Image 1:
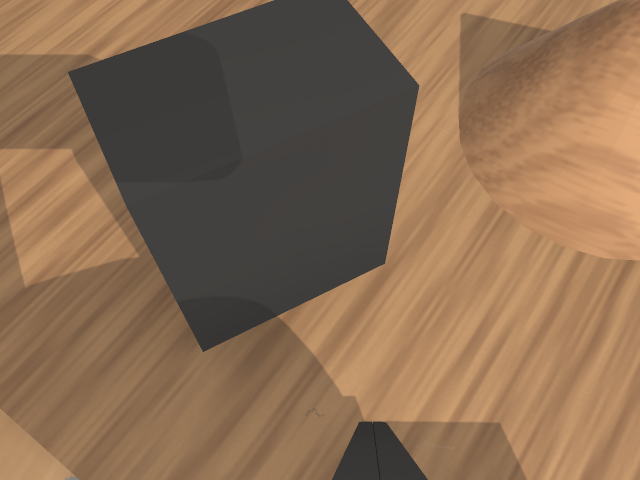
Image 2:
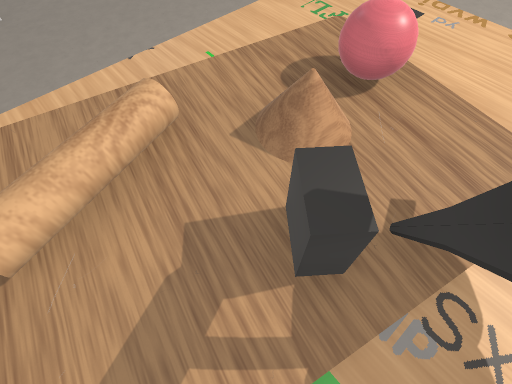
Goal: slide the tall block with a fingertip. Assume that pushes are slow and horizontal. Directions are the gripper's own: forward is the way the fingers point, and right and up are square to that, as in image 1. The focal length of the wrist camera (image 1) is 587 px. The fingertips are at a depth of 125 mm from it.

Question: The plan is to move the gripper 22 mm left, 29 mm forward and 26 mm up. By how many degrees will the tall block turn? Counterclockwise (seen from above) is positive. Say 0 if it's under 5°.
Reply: 0
